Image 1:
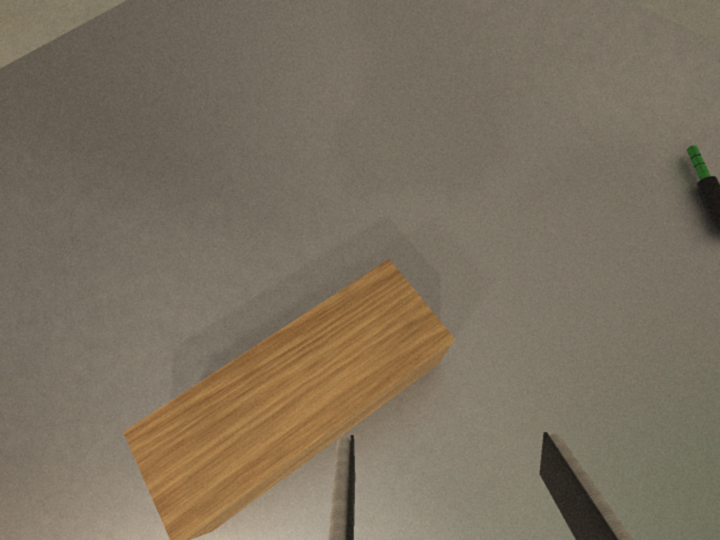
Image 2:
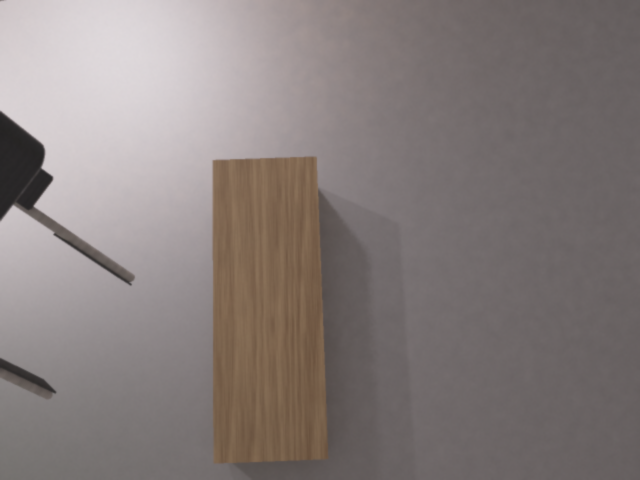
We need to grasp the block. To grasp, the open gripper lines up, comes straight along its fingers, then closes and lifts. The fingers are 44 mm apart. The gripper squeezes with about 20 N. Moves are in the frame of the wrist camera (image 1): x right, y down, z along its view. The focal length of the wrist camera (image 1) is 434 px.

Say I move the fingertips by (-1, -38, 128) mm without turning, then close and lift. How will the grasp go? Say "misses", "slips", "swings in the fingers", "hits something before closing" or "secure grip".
hits something before closing

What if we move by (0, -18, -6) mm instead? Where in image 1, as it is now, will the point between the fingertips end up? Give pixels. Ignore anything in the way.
(453, 387)
